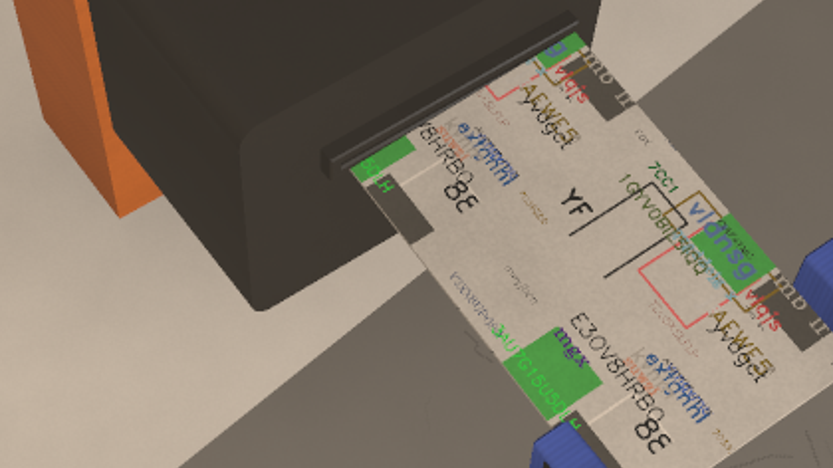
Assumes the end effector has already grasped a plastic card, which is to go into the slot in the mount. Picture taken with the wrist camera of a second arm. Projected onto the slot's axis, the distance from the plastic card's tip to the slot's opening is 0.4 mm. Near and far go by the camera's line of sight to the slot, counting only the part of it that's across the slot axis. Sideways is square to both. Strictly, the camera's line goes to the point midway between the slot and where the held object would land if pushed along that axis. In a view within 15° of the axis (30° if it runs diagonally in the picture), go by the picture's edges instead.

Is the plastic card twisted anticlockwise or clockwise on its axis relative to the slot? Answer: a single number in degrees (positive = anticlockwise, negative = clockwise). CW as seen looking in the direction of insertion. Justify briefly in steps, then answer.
Across its tip, its midline runs from (355, 165) to (568, 36)
Matched to the slot, that would run from (356, 160) to (567, 41)
So it's rolled about 4° anticlockwise
So: 4
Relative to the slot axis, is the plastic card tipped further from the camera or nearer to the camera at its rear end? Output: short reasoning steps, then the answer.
Tip at (464, 99)
50 mm back along its center line: (622, 293)
If it were straight, that would be at (627, 280)
The difference has a component of 7.2 px further from the camera
At about 1.73 px/mm, that's 7.2 / 1.73 = 4.2 mm
Its rear end leans asin(4.2 / 50) = 5° that way, so its tip points nearer to the camera
So: Further
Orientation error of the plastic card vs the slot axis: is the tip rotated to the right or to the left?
Right
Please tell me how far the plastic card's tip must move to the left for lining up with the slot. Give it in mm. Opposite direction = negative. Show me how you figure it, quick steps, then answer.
Tip at (464, 99), slot at (457, 100)
Gap along the axis ≈ 0.4 mm
Pushed straight in, it lands at (462, 98)
Its miss has a component of 5.3 px to the right
Scale that way ≈ 5.23 px/mm
Offset = 5.3 / 5.23 = 1.0 mm
So: 1.0
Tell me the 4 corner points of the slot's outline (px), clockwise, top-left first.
(347, 161), (563, 38), (562, 42), (347, 165)
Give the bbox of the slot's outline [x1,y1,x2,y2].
[347, 38, 563, 165]
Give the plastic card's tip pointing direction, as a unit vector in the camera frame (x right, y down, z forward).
[-0.58, -0.77, 0.27]
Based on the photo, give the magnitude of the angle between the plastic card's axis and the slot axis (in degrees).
5
